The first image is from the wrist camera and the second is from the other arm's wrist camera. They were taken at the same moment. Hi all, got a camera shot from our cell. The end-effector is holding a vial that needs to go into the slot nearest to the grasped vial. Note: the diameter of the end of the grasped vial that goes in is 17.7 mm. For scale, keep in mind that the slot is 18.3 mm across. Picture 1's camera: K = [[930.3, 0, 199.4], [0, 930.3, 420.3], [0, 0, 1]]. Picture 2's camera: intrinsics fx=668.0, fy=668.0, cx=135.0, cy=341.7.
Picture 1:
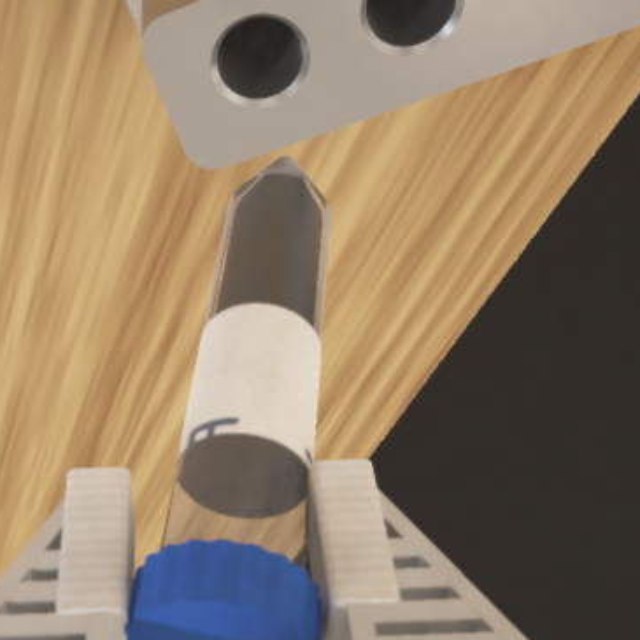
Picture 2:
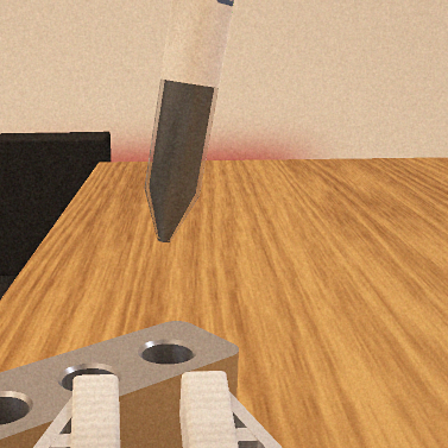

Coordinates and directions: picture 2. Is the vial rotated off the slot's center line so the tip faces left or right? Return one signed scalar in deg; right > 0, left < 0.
-9.6
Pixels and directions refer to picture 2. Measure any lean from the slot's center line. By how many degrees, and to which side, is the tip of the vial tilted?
9.6° to the left
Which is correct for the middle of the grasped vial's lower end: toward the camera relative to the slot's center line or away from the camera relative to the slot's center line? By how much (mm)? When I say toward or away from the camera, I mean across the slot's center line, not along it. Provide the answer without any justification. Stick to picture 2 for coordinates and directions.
Toward, 1.6 mm
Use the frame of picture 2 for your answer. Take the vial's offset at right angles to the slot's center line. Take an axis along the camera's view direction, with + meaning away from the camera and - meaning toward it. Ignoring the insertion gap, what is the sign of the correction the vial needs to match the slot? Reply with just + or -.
+
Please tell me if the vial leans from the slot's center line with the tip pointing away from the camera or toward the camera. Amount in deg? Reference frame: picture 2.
Toward, 2.4 deg
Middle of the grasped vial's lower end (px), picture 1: (285, 166)
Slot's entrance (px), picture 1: (260, 62)
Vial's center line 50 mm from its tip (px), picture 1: (259, 357)
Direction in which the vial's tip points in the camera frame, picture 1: [0.14, -0.74, 0.66]
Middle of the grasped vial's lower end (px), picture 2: (163, 240)
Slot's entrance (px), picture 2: (167, 351)
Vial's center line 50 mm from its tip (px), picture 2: (190, 77)
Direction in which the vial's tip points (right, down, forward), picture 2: [-0.14, 0.92, 0.38]
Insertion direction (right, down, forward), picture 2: [0.03, 0.91, 0.41]
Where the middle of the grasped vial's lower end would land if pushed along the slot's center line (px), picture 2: (164, 353)
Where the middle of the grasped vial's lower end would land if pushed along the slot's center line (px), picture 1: (267, 56)
